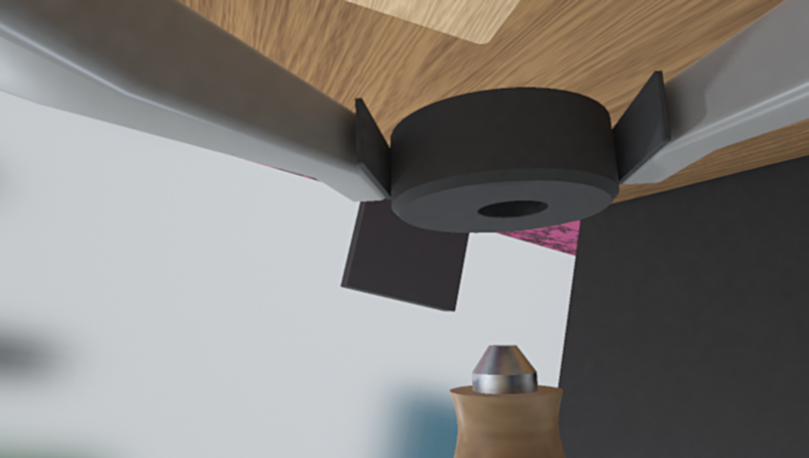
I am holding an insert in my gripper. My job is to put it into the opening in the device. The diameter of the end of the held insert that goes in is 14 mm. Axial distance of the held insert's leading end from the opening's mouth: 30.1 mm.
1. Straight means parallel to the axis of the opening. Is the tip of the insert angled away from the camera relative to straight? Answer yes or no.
no
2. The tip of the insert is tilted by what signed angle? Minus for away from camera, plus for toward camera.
+2°
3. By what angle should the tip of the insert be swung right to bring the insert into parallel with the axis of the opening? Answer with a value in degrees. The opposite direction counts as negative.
0
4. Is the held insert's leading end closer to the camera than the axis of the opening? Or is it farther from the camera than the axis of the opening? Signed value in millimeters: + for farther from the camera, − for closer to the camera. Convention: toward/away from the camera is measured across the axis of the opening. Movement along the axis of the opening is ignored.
+1.3
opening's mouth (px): (513, 209)
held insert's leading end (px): (502, 345)
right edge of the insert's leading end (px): (516, 345)
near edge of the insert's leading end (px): (502, 346)
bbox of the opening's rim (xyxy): [478, 200, 549, 217]
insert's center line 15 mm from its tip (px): (506, 417)
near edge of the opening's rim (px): (513, 201)
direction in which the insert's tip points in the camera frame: [-0.02, -0.98, 0.19]
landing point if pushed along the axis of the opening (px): (493, 212)
